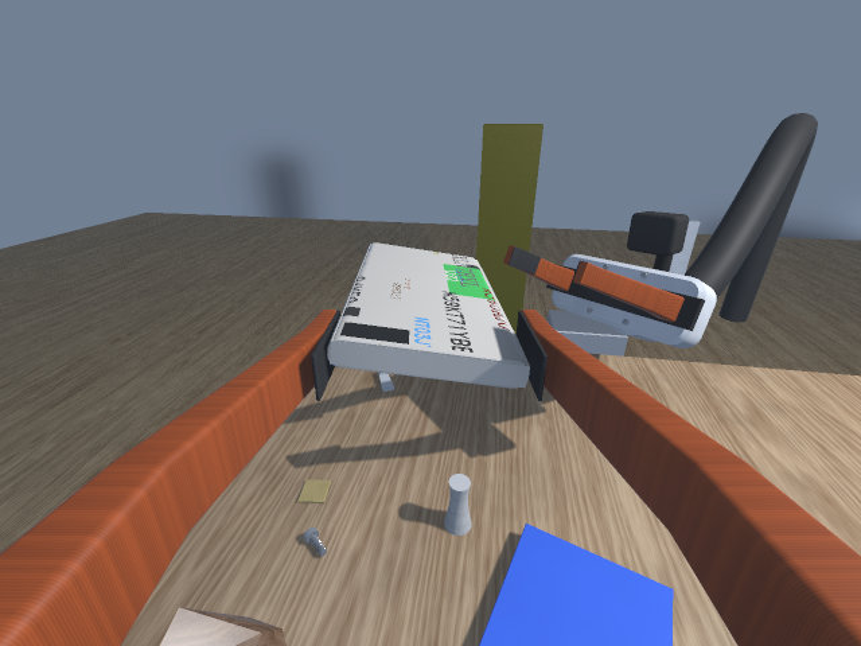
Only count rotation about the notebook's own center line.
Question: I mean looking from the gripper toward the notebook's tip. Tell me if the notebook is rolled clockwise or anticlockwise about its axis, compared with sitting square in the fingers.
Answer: Clockwise
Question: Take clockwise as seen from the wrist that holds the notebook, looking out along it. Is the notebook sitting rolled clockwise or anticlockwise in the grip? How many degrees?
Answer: Clockwise, 9 degrees
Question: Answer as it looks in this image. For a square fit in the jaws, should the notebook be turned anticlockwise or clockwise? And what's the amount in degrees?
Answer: Anticlockwise, 9 degrees
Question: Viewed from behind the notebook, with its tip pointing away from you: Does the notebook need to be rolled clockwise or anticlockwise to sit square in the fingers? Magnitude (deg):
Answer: Anticlockwise, 9 degrees
